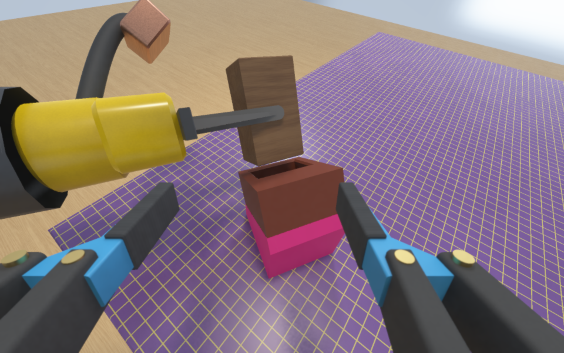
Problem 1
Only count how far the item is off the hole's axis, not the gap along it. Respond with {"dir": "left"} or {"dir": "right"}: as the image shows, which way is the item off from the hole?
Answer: {"dir": "left"}

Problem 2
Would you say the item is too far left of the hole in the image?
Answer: Yes

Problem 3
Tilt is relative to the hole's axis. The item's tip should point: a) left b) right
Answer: b

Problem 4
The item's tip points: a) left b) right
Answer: a

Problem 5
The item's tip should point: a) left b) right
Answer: b

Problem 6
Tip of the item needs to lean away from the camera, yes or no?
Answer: No

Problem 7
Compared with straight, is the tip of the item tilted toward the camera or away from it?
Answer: The tip is tilted 3° away from the camera.

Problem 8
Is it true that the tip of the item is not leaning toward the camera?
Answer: Yes
